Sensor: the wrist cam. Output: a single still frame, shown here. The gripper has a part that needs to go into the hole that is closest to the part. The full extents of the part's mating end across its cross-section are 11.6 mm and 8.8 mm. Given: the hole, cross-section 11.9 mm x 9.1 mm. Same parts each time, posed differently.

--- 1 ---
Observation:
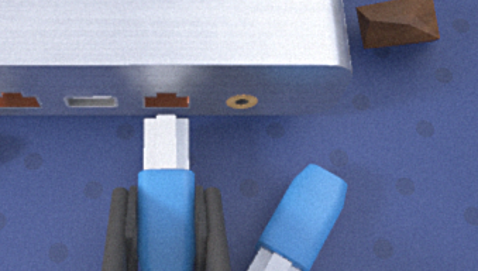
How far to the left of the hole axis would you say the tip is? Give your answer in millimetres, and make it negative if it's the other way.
0

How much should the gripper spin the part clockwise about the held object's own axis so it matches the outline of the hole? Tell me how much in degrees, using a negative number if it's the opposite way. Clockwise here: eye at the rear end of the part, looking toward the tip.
0

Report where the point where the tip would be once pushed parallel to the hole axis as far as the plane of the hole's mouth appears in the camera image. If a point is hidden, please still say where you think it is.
[166, 107]

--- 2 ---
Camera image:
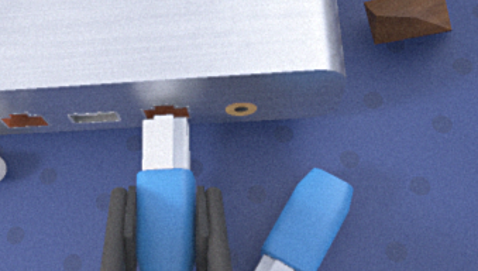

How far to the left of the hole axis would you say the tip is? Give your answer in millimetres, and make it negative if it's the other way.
0

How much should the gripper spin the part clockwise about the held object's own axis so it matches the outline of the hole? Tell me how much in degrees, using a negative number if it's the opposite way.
0

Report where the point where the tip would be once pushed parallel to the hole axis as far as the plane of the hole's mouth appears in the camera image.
[166, 113]

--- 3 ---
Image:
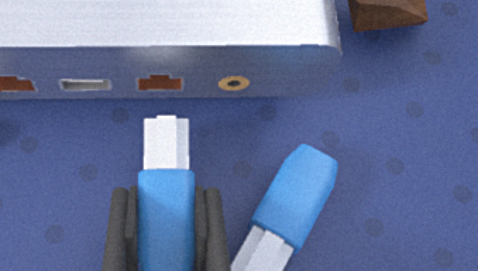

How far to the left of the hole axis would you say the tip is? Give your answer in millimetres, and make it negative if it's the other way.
-2

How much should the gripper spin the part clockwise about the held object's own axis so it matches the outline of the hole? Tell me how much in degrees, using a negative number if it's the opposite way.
0

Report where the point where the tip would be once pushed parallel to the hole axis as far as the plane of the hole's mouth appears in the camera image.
[165, 89]

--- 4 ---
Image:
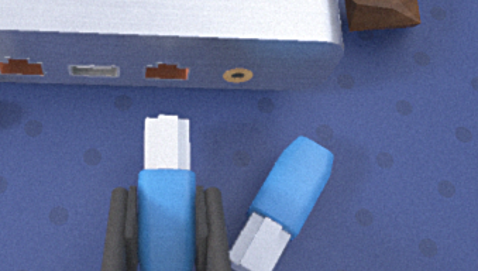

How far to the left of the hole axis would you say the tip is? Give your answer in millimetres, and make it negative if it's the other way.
0

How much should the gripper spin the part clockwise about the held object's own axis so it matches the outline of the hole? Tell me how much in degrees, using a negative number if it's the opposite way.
0

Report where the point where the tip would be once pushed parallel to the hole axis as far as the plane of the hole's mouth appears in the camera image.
[166, 73]

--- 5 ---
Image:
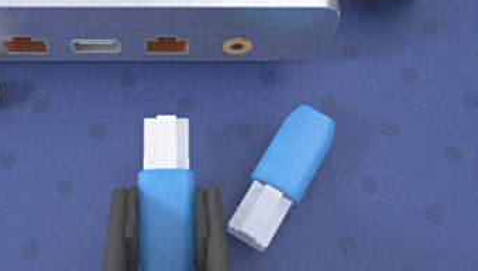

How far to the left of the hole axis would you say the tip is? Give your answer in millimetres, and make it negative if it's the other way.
0

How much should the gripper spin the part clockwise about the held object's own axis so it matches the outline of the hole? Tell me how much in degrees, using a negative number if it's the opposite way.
0

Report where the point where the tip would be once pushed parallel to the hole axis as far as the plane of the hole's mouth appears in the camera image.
[166, 46]

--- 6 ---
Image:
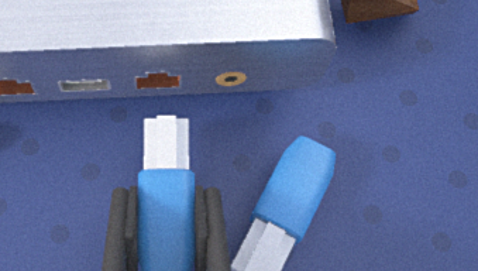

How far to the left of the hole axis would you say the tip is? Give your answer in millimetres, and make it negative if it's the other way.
-2

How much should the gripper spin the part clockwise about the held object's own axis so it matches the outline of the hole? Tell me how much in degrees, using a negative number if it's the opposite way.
0

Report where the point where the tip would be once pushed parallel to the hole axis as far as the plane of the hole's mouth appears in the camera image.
[164, 84]

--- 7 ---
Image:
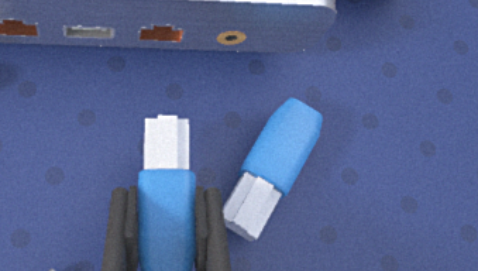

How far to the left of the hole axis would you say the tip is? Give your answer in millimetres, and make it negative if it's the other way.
-1

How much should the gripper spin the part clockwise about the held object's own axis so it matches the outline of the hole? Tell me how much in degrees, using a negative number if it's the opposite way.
4

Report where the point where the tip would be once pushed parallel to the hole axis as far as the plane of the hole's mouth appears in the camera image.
[164, 36]
